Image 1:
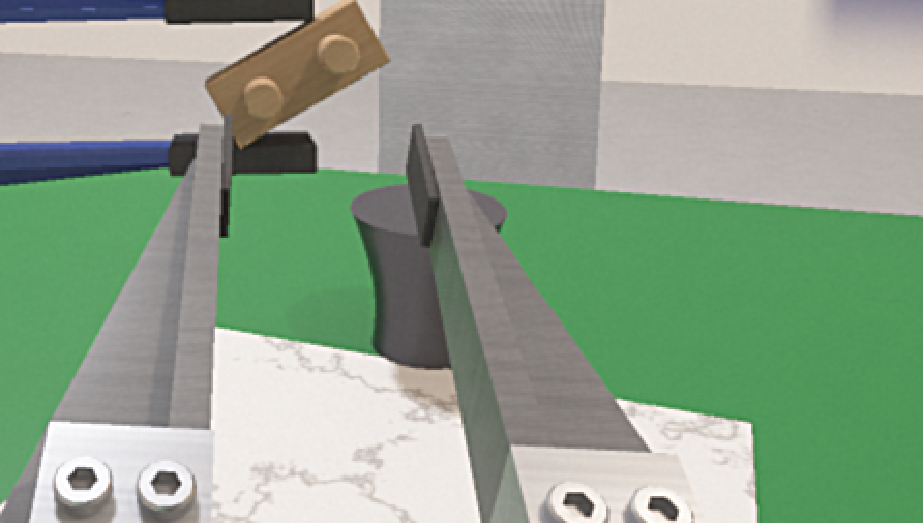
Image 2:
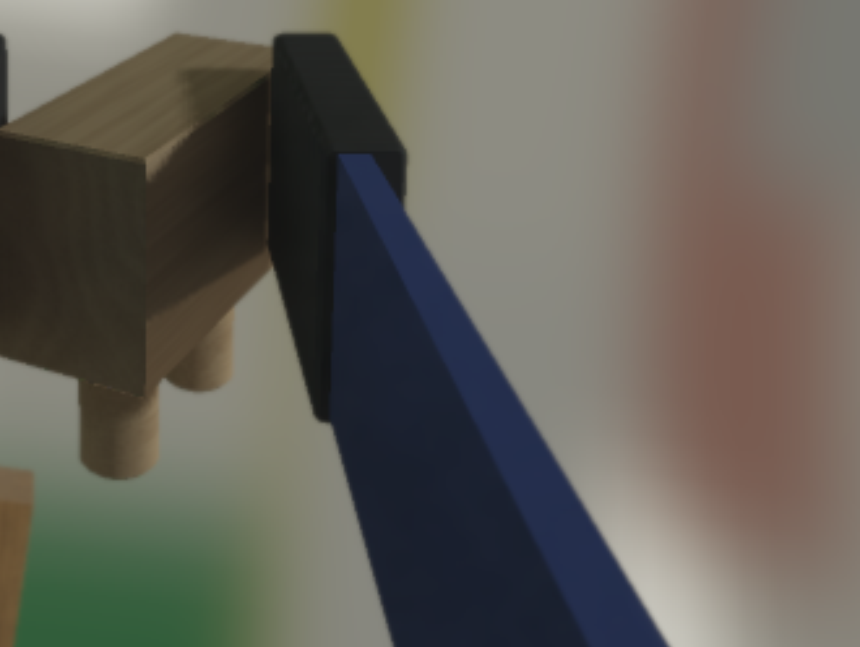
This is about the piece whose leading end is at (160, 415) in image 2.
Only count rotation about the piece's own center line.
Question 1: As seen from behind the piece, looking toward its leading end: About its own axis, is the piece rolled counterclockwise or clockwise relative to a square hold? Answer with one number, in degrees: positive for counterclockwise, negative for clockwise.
-28.7
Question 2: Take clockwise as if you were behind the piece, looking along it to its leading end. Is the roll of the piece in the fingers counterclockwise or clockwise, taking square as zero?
clockwise
